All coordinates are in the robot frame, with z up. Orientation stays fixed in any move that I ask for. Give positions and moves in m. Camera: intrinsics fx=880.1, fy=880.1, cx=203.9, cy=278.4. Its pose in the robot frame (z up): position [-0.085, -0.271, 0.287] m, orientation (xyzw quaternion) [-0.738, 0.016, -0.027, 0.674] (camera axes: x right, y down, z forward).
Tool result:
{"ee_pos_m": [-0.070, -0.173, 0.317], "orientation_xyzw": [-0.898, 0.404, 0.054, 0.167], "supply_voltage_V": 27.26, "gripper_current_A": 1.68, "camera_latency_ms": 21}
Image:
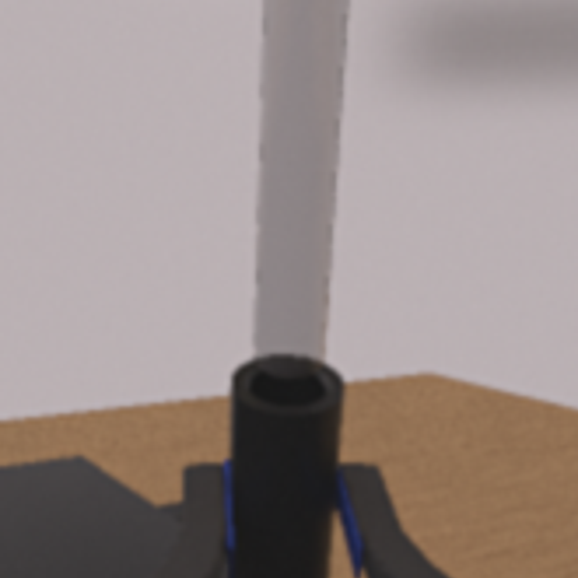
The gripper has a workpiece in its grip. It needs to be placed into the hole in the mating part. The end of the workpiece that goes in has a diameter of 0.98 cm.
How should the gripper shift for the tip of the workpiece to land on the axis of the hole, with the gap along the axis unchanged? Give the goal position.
[-0.070, -0.173, 0.317]
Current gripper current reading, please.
1.68 A
